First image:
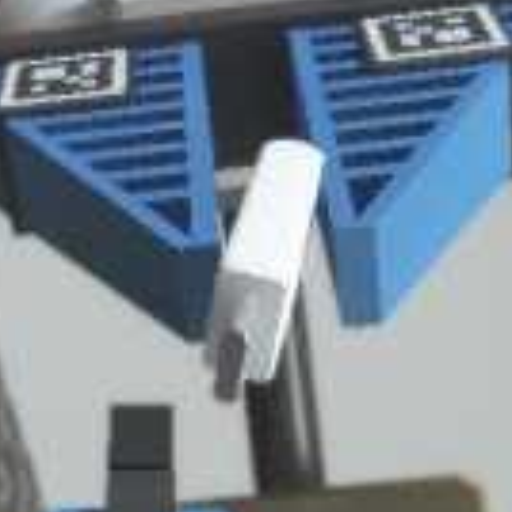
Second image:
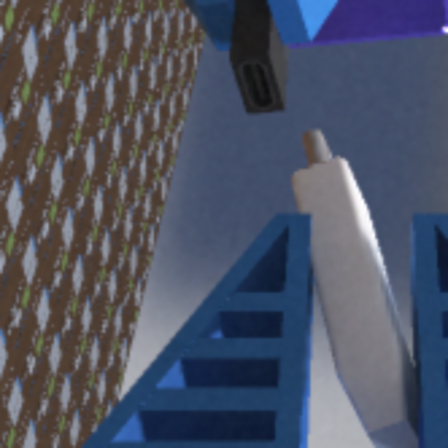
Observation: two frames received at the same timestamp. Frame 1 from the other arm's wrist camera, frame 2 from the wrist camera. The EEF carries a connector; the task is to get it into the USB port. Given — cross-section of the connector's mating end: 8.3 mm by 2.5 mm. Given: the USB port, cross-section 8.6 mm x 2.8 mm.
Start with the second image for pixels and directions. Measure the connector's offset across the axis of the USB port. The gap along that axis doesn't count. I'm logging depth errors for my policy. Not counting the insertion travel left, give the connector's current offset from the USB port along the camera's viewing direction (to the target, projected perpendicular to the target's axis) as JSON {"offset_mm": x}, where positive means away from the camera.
{"offset_mm": 0.7}
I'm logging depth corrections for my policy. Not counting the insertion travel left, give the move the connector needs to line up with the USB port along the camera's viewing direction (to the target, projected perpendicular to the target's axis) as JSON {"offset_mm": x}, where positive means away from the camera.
{"offset_mm": -0.7}
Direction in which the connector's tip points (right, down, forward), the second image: [-0.21, -0.63, 0.75]
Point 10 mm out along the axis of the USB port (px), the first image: [141, 389]
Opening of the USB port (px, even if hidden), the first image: [140, 457]
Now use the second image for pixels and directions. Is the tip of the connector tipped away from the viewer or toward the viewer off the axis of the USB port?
Away
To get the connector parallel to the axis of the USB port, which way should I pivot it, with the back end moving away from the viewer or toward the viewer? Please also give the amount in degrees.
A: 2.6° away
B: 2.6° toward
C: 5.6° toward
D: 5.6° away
A
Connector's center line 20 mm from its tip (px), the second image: [353, 280]
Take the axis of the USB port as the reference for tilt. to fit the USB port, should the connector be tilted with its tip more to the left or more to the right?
right
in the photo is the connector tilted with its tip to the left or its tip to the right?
left
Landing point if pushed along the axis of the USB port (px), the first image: [235, 435]
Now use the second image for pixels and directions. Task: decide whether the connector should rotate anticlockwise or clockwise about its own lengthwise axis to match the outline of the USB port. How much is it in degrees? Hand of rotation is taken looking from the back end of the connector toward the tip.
Clockwise, 6.6°
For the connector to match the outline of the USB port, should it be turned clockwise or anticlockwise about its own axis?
Clockwise
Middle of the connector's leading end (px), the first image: [230, 368]
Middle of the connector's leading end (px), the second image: [318, 149]
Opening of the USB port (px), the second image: [257, 84]
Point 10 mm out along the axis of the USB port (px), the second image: [252, 143]
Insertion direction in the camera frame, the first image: [-0.04, 0.47, -0.88]
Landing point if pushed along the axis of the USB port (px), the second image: [319, 91]
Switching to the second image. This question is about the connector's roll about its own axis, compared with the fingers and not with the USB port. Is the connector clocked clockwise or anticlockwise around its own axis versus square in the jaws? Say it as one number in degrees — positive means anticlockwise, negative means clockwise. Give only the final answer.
14.9
